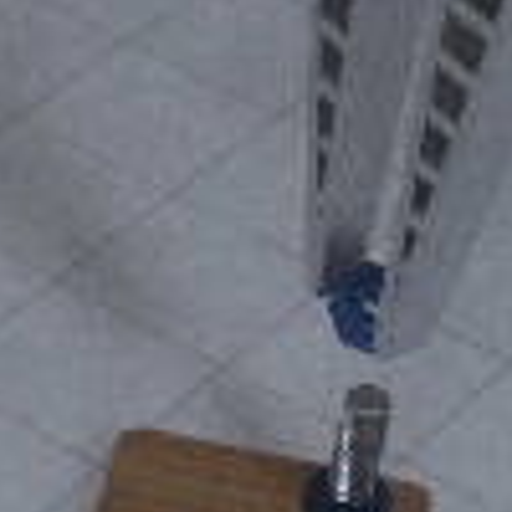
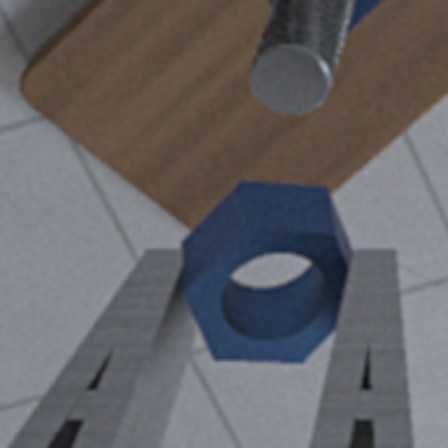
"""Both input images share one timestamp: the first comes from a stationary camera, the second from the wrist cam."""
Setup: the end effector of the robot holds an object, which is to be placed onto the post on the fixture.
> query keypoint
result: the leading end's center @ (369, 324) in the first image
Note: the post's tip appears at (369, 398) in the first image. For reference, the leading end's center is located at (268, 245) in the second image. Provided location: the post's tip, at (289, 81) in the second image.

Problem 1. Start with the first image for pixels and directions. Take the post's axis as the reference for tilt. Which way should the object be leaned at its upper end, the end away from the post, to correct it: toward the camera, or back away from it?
Back away from it

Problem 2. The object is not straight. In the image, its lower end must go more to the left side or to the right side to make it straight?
right

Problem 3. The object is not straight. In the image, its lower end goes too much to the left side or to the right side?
left

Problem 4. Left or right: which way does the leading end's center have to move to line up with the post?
Right

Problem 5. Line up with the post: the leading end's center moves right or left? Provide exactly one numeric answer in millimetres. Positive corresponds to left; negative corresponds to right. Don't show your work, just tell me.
-3

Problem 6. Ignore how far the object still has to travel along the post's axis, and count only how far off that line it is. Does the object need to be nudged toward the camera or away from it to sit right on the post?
Away from it
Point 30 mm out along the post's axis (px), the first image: (394, 280)
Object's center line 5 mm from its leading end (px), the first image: (378, 308)
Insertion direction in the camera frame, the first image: [-0.08, 0.75, 0.65]
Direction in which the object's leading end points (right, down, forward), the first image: [-0.22, 0.58, 0.78]
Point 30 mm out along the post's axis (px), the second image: (235, 249)
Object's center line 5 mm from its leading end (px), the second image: (271, 275)
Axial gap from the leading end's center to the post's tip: 22 mm
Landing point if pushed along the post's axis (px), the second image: (304, 122)
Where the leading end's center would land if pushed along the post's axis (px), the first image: (351, 410)

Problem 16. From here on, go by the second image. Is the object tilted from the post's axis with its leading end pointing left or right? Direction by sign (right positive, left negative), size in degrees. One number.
-14

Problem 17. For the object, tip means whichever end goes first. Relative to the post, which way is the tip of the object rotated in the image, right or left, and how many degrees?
Left, 14 degrees

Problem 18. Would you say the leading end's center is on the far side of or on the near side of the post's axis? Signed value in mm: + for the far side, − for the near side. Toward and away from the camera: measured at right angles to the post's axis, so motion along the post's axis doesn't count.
5
